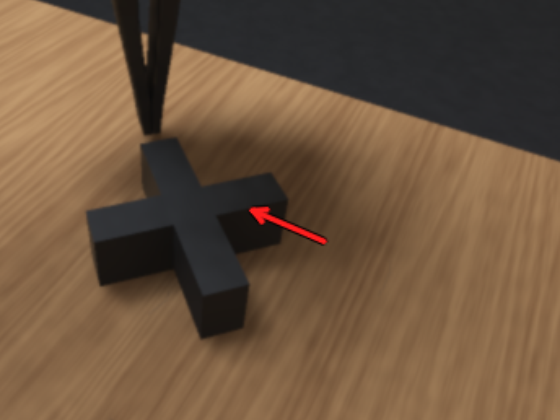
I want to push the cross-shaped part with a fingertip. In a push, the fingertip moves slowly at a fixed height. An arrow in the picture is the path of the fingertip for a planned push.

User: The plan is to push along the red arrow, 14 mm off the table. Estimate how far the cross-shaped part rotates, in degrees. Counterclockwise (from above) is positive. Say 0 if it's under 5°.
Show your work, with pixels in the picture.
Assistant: The push goes from (324, 241) to (252, 210).
In the picture, it goes mostly left.
The center of mass is at (187, 228).
The push's line passes above the center of mass.
Pushing left, above the center of mass, turns it counterclockwise.
Answer: 20
